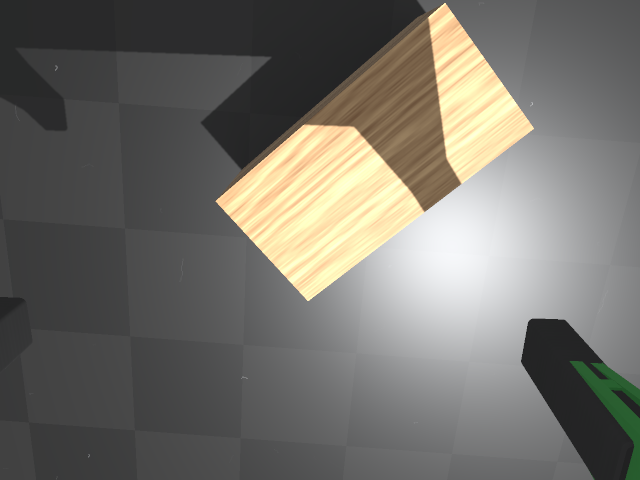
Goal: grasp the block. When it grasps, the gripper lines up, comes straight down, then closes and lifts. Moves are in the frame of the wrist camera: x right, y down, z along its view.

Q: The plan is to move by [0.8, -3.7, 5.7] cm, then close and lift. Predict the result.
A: It's held firmly, and lifts cleanly.
